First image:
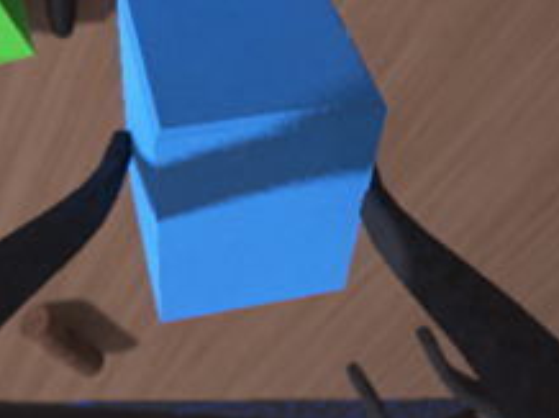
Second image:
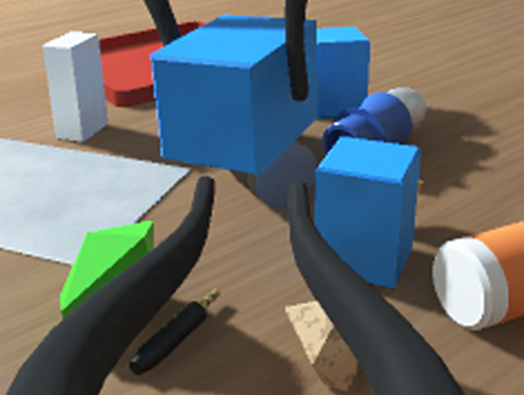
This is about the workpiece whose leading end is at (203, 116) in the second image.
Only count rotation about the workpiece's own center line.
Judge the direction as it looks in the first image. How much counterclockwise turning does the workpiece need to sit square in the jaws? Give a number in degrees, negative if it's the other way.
-17
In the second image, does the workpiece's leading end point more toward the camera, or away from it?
Toward
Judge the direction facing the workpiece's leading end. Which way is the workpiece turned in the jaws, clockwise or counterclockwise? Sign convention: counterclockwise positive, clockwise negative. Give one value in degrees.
-17
